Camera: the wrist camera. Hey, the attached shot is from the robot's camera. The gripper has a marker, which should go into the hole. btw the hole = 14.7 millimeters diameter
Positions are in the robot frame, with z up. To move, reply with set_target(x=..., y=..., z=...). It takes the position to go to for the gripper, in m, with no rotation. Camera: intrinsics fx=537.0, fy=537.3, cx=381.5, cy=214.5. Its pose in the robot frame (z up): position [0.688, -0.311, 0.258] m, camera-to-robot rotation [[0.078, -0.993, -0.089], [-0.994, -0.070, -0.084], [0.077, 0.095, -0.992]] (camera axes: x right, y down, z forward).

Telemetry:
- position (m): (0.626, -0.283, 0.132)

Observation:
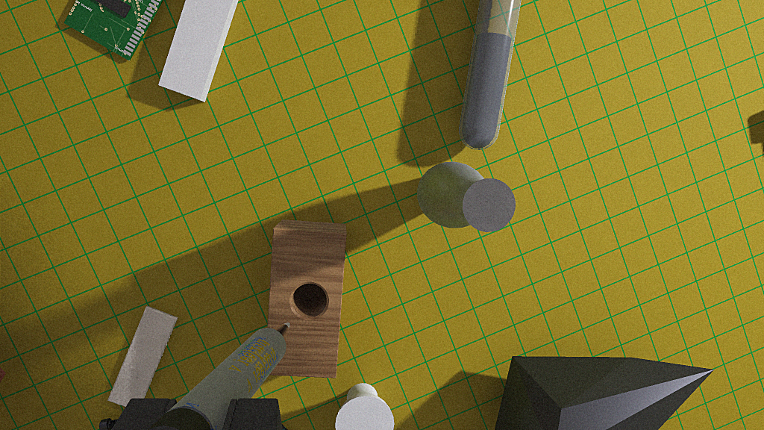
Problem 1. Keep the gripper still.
set_target(x=0.626, y=-0.283, z=0.132)
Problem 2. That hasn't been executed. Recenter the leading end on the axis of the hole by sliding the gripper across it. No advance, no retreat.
set_target(x=0.631, y=-0.290, z=0.132)
